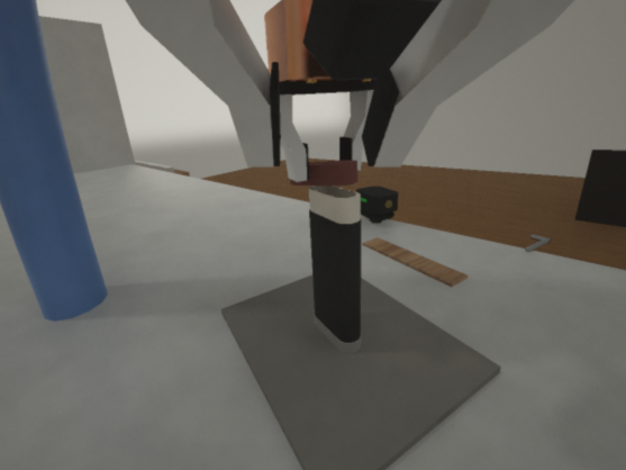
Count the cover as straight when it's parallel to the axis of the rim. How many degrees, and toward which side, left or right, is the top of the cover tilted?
2.2 degrees, left
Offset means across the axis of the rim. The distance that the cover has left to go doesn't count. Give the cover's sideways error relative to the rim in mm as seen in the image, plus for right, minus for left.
-6.0 mm
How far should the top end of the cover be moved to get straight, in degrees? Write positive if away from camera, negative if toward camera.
-3.9°
